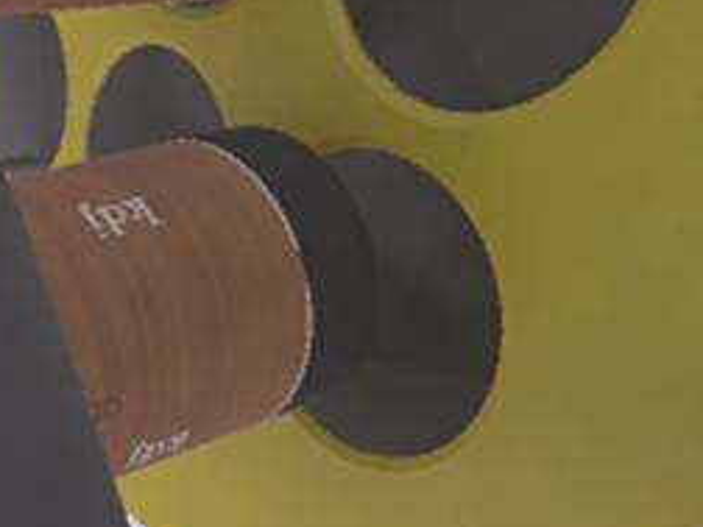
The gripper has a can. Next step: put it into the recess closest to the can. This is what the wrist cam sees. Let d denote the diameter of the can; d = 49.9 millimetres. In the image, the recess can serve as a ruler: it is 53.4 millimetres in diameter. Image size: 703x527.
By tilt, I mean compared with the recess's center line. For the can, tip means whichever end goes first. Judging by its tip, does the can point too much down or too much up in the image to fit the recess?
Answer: up
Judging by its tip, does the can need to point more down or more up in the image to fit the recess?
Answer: down
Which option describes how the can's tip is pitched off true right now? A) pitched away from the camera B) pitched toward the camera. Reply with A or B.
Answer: A
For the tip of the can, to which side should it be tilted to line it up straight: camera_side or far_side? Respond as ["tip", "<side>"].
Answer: ["tip", "camera_side"]
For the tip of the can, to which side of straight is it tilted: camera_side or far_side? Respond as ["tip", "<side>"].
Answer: ["tip", "far_side"]
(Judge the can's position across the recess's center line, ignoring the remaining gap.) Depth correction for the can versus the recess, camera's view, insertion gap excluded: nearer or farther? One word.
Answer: nearer
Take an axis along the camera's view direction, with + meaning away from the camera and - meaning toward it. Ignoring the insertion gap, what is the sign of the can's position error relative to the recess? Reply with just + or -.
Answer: +
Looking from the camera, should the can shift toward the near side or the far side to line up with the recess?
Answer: Near side
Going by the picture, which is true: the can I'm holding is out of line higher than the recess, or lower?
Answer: higher
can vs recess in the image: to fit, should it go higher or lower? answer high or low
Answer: low
